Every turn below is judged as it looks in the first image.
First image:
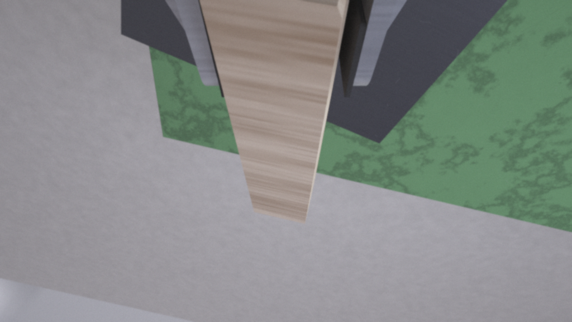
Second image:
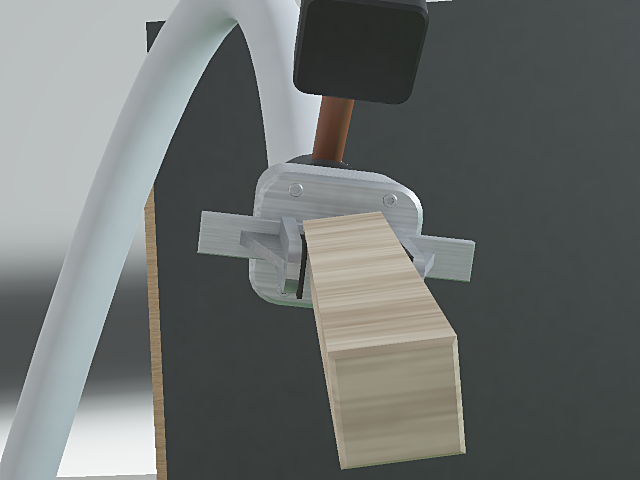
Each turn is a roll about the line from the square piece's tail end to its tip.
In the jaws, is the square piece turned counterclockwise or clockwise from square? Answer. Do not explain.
clockwise
